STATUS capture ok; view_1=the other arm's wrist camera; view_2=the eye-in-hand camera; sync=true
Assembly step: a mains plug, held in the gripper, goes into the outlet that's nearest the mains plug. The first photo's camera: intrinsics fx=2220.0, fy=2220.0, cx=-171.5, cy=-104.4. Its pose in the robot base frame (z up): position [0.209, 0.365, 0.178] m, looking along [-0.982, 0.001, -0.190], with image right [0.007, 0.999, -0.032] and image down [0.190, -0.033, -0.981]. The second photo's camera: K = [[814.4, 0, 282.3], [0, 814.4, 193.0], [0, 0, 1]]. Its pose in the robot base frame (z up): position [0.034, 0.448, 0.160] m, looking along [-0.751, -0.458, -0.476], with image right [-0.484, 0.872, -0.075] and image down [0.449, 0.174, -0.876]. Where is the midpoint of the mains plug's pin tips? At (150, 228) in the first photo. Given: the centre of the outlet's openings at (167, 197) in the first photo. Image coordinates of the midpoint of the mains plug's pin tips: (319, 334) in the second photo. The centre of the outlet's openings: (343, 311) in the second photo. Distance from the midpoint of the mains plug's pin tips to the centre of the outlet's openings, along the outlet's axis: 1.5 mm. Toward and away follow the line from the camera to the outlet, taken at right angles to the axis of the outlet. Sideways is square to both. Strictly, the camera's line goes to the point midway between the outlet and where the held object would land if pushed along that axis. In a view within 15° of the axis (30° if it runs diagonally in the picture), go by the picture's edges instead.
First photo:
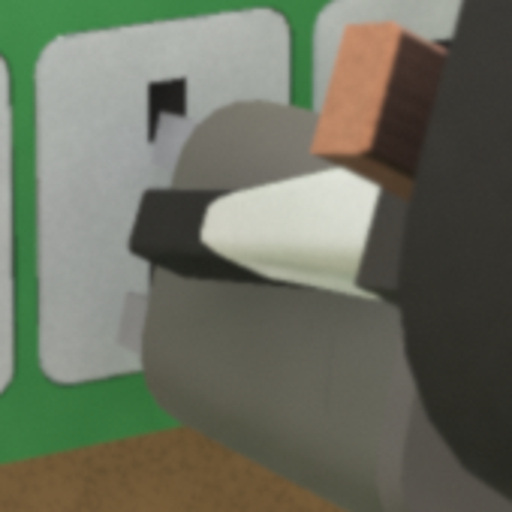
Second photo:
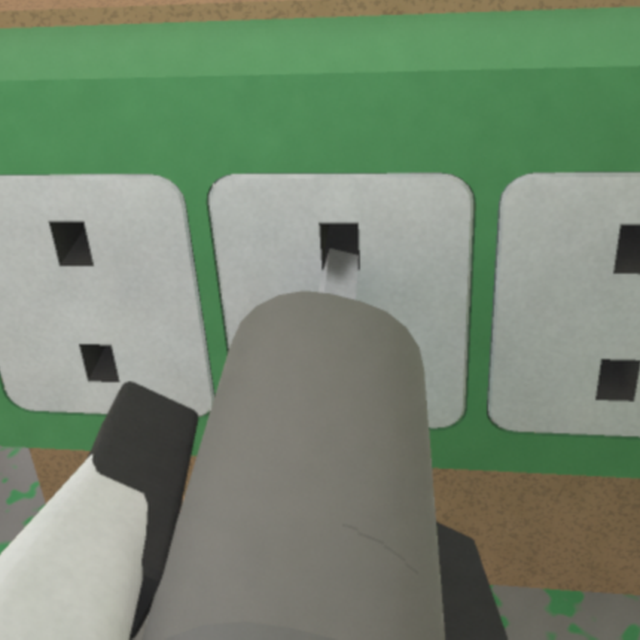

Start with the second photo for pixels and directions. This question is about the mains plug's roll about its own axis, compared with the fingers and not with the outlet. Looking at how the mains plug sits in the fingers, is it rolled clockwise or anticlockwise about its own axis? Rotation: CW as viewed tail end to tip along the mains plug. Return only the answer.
anticlockwise

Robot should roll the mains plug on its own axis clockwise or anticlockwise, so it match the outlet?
anticlockwise

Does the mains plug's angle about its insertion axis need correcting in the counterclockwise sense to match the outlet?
Yes.

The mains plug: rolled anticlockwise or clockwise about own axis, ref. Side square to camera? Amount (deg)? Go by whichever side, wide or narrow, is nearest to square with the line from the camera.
7° clockwise

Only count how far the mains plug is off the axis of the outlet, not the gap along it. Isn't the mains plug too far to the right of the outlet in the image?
No

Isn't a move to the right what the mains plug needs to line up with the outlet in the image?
Yes

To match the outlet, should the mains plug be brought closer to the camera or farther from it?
Closer

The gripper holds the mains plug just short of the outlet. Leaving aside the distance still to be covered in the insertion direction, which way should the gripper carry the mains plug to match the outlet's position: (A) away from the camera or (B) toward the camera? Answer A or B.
B

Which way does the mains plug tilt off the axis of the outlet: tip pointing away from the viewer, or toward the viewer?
away

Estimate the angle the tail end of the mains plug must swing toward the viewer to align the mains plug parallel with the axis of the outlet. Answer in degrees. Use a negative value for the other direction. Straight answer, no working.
-6
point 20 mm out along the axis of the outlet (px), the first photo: (257, 248)
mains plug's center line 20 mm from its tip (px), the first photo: (243, 265)
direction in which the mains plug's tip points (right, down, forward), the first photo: [-0.39, -0.07, 0.92]
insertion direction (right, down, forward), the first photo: [-0.37, -0.17, 0.91]
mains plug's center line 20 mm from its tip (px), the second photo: (307, 426)
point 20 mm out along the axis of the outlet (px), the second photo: (331, 412)
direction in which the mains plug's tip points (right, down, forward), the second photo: [0.11, -0.40, 0.91]
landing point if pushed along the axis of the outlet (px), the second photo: (320, 328)
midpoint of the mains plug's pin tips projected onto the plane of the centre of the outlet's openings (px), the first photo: (143, 225)
